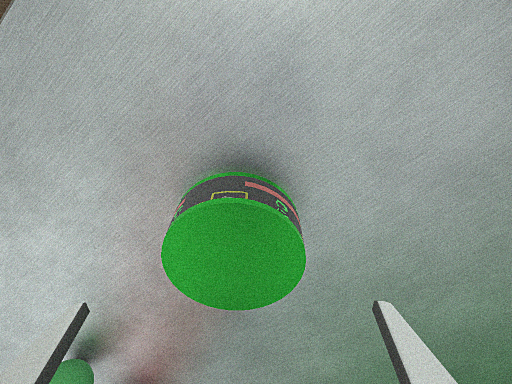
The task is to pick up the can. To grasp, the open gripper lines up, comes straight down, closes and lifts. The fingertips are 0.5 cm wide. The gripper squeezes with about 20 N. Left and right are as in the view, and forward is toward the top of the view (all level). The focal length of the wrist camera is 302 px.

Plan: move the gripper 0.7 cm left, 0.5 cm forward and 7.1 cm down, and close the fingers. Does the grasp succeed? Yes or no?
No

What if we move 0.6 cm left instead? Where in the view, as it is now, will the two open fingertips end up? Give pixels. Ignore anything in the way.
[71, 306] and [354, 304]

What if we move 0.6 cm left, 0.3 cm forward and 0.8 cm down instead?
[81, 283] and [352, 281]
